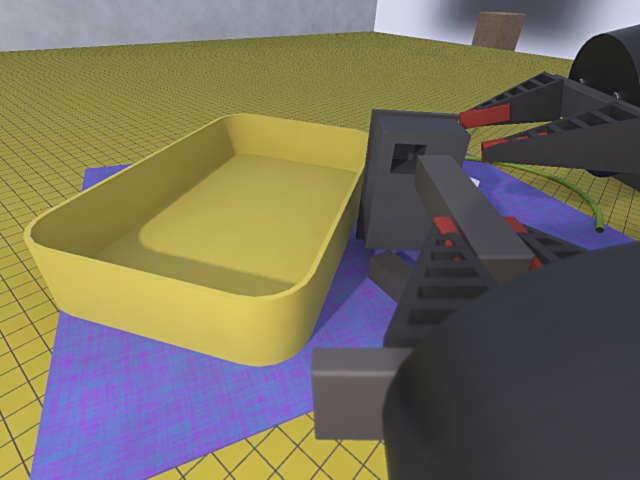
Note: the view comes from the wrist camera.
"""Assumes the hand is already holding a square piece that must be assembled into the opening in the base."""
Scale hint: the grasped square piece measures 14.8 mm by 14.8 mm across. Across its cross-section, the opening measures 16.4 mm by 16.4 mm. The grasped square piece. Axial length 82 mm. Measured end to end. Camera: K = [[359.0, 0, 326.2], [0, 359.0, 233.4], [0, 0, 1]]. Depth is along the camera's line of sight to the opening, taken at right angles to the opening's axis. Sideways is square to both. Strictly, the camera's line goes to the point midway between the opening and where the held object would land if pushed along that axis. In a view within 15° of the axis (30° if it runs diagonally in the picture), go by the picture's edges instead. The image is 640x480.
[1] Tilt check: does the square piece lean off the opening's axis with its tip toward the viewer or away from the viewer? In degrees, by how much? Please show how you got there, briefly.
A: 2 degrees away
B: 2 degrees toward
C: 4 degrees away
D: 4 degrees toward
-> If it were straight, the square piece would be seen about 29° from end-on
It's seen about 25° from end-on
Its tail end leans 29 - 25 = 4° toward the viewer, so its tip points away from the viewer
Answer: C
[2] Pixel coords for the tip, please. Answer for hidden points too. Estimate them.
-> (431, 170)
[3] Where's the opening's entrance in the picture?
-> (407, 159)
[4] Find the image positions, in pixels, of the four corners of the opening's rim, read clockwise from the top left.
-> (394, 143), (426, 145), (420, 174), (389, 173)
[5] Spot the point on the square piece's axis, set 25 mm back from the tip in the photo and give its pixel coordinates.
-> (445, 192)
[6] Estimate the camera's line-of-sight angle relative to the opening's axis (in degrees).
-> 26
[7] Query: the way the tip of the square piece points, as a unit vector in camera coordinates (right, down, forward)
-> [0.02, -0.51, 0.86]
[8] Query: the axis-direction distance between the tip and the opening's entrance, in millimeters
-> 20.8
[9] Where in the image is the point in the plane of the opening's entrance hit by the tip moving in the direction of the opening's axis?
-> (421, 153)
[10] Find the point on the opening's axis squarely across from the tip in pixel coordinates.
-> (416, 176)
